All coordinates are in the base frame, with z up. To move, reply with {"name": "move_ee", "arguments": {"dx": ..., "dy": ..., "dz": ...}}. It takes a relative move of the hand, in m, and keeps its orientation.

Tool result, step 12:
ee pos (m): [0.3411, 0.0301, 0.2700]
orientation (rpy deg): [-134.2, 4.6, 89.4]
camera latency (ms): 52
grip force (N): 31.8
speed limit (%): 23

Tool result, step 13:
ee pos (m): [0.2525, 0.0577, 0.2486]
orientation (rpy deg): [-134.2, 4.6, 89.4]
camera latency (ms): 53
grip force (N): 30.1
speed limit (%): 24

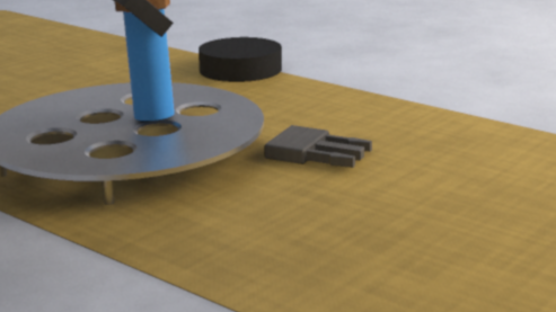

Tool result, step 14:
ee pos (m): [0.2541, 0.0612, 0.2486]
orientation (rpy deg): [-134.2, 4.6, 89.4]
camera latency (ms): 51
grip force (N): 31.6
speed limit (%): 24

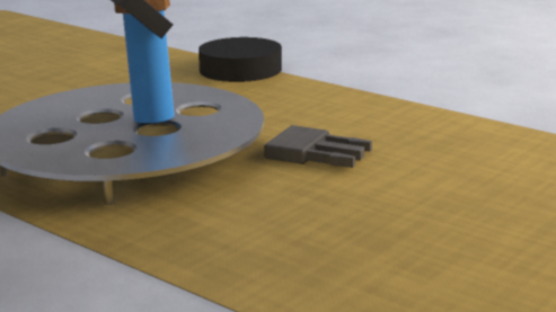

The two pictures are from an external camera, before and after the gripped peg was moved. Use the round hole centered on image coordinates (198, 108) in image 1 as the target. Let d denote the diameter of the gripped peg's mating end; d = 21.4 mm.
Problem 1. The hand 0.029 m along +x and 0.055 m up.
{"name": "move_ee", "arguments": {"dx": 0.0290, "dy": 0.0000, "dz": 0.0550}}
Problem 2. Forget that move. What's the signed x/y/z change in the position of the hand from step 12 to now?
[-0.0870, 0.0311, -0.0214]
